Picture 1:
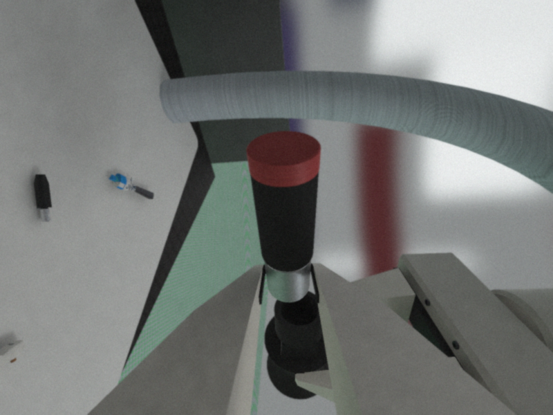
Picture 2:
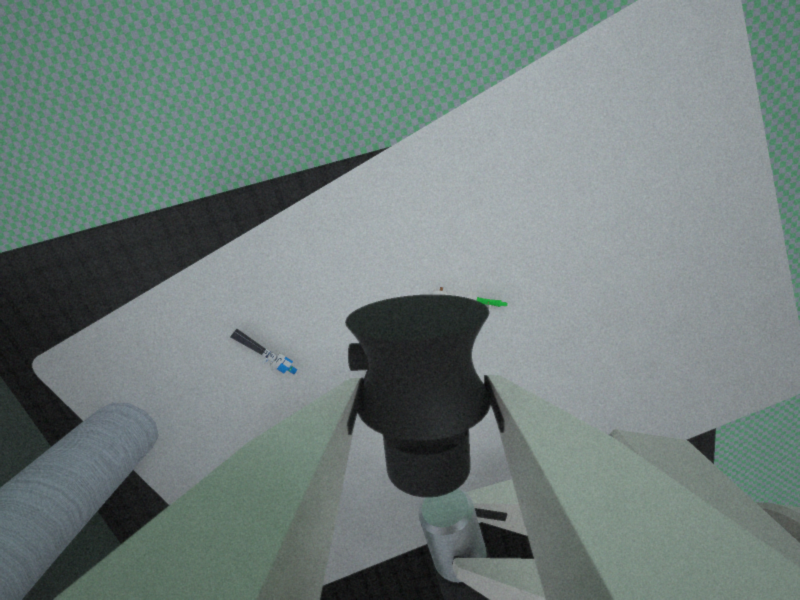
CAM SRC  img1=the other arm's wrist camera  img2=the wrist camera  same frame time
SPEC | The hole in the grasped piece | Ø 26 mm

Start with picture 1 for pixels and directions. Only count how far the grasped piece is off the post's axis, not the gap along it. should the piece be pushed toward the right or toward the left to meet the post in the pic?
toward the left
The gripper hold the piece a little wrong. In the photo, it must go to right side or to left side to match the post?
Left side
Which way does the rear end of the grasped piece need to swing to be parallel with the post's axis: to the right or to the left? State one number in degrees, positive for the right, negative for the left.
0
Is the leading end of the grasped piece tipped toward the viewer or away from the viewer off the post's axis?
away
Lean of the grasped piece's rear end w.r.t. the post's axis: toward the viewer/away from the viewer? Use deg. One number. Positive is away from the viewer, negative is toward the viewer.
-11
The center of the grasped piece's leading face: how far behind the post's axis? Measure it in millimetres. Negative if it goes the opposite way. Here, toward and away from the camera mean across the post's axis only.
0.5
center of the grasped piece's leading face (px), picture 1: (299, 308)
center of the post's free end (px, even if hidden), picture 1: (288, 284)
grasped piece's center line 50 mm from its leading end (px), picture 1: (298, 351)
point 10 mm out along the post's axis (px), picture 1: (288, 293)
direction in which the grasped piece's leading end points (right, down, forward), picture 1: [-0.03, -0.87, -0.49]
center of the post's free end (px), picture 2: (444, 505)
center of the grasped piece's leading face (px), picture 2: (428, 464)
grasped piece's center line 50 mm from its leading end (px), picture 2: (419, 352)
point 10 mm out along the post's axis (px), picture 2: (439, 488)
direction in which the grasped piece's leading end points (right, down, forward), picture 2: [0.09, 0.96, 0.27]
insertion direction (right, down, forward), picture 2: [0.27, 0.93, 0.26]
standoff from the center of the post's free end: 29.1 mm
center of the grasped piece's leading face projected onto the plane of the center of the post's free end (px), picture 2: (445, 518)
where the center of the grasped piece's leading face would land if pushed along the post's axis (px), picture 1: (299, 283)
